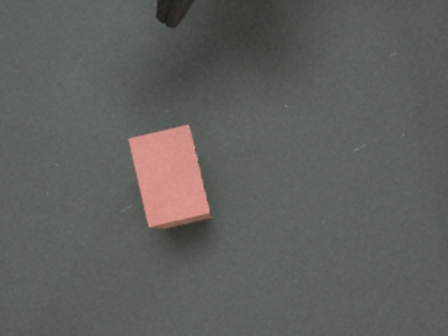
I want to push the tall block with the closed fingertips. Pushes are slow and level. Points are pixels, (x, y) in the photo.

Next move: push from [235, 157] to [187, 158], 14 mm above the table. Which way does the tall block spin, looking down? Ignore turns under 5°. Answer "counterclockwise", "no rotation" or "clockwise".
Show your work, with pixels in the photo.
In the photo, it goes mostly left.
The center of mass is at [175, 183]. Projected to the push's height, it's at [179, 187].
The push's line passes above the center of mass.
Pushing left, above the center of mass, turns it counterclockwise.
Answer: counterclockwise
